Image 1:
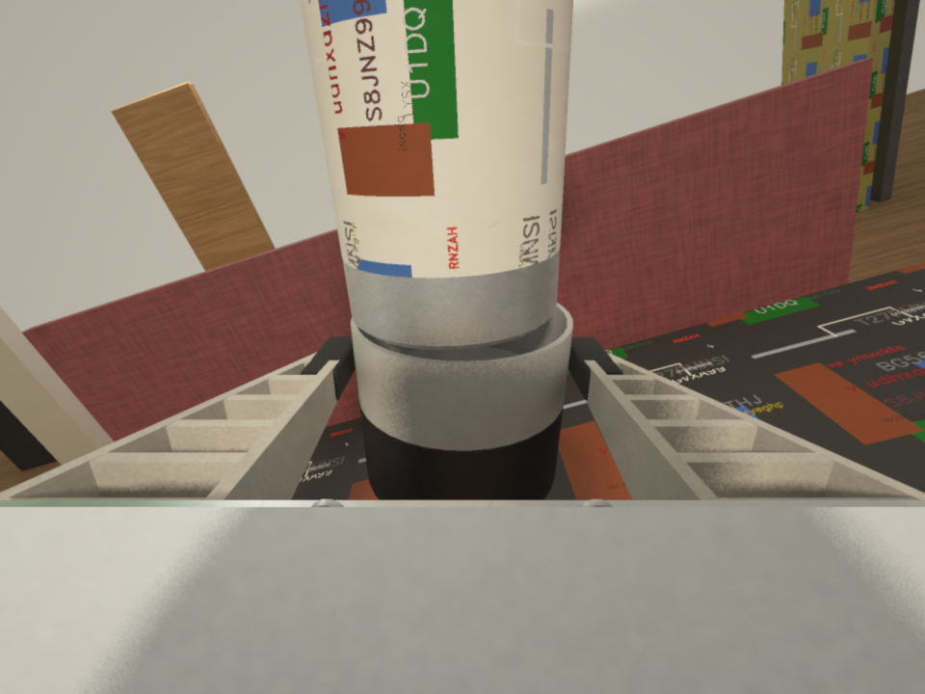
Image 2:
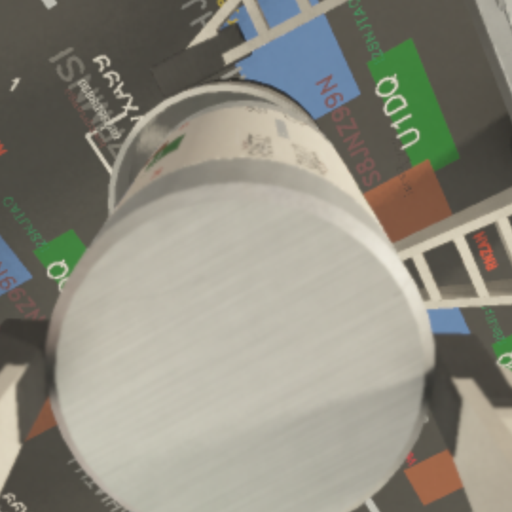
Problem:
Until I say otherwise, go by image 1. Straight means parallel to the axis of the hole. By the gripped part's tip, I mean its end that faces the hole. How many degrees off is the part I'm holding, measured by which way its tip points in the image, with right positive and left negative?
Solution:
3°

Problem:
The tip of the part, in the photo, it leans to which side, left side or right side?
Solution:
right

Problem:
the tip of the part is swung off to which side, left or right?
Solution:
right

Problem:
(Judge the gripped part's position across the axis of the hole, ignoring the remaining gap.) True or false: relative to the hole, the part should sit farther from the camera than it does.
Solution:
True

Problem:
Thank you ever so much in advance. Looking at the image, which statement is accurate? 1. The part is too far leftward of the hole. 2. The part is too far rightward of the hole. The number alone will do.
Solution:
1

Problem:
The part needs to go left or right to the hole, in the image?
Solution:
Right

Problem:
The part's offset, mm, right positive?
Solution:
-2 mm
